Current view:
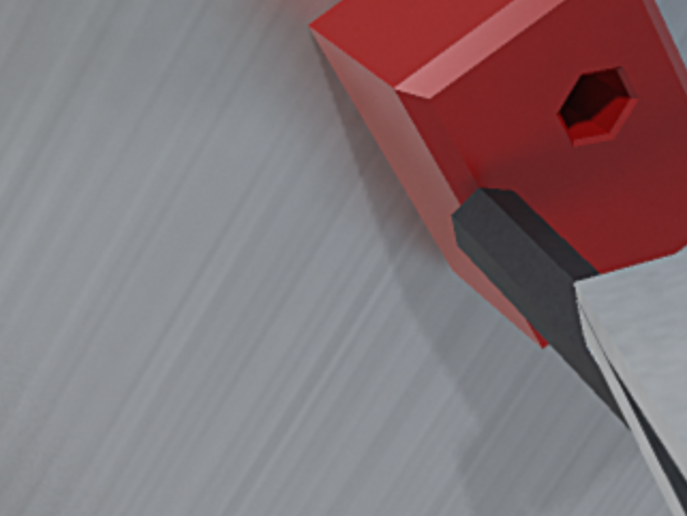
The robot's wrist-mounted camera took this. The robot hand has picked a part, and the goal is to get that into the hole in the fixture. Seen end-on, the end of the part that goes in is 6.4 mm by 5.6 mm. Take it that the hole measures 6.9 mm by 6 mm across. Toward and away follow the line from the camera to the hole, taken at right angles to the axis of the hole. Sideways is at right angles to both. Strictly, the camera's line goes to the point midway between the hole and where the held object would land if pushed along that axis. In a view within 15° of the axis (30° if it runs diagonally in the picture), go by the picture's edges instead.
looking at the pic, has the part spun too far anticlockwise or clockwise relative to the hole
clockwise
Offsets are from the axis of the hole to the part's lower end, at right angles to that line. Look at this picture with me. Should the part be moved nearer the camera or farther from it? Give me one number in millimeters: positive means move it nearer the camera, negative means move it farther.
-4.2 mm
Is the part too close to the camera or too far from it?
Too close
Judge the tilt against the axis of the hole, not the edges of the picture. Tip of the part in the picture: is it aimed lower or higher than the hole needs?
higher
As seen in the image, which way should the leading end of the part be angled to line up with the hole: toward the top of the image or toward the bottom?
bottom
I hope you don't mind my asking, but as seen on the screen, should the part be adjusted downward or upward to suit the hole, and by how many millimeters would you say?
Upward, 12.8 mm
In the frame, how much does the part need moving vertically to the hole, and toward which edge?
12.8 mm, toward the top edge
